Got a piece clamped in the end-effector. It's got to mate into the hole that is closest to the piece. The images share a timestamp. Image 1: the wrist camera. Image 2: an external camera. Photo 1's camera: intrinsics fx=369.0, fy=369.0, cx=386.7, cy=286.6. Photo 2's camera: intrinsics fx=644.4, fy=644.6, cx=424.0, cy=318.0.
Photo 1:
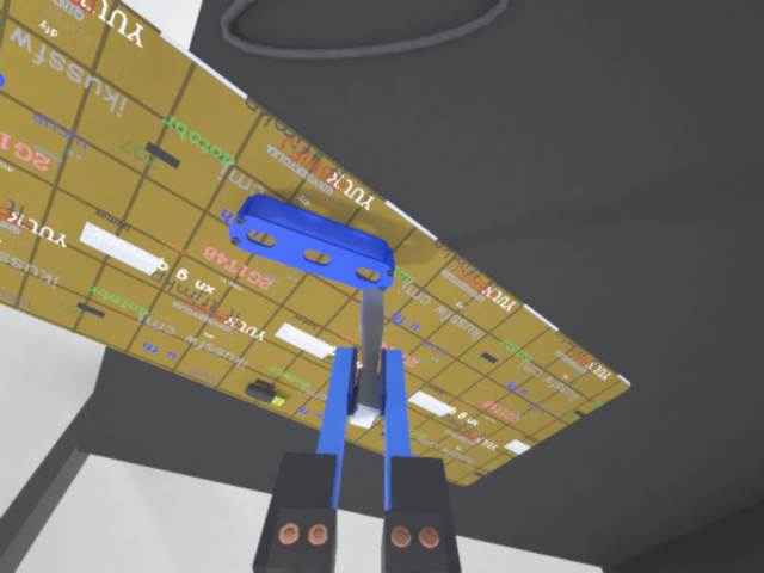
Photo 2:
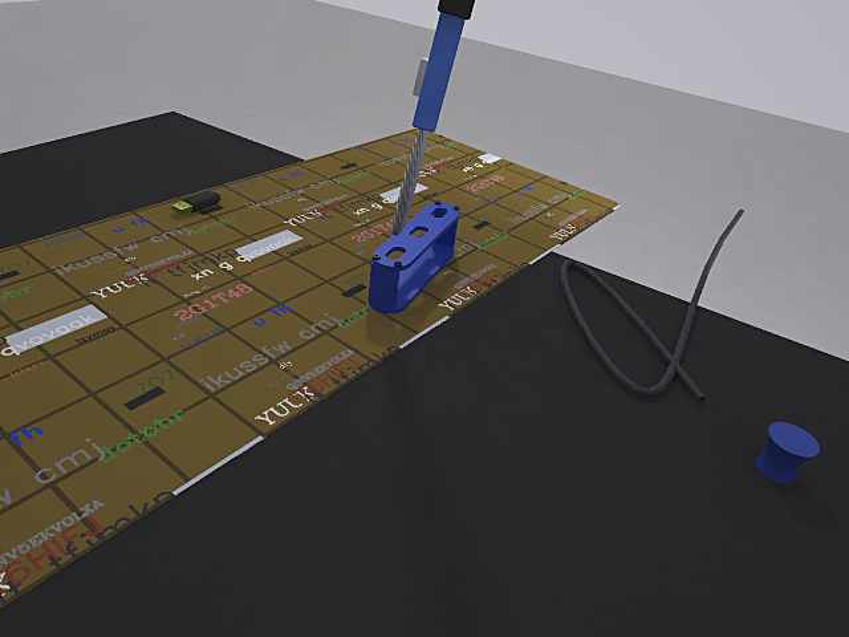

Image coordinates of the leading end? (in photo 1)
(373, 290)
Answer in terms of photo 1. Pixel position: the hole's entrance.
(368, 275)
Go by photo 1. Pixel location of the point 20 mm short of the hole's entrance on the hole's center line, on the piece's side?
(368, 291)
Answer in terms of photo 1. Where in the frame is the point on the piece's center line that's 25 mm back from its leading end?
(372, 308)
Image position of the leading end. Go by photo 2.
(396, 233)
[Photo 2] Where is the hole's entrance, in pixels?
(395, 252)
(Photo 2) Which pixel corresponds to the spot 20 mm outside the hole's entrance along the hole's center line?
(398, 227)
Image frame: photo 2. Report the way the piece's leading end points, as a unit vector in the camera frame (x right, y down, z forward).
[-0.25, 0.82, 0.51]
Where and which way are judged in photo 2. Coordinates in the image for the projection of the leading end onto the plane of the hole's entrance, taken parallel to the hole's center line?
(394, 255)
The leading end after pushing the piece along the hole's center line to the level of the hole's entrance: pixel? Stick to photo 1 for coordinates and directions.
(372, 276)
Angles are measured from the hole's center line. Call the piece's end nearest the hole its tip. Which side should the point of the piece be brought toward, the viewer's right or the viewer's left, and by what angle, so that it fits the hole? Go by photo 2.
The viewer's right, 8°
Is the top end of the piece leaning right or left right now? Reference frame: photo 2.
Right
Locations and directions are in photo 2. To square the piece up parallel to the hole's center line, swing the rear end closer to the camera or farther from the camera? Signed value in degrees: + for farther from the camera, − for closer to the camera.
-3
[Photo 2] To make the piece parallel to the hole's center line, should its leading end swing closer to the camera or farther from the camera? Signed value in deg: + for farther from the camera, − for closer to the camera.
3
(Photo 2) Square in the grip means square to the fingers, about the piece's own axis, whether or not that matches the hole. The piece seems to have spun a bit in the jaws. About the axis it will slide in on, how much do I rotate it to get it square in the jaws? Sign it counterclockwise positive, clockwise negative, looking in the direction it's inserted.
17°
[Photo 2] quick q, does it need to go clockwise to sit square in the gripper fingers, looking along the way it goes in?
no
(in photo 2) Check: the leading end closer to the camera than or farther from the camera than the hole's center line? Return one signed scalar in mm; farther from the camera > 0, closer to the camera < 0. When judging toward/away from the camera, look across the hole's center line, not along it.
-3.5
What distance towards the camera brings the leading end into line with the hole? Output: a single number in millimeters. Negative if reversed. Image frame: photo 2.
-3.5
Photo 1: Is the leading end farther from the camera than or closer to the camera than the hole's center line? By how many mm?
1.0 mm farther
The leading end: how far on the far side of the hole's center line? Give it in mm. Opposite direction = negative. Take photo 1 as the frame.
1.0
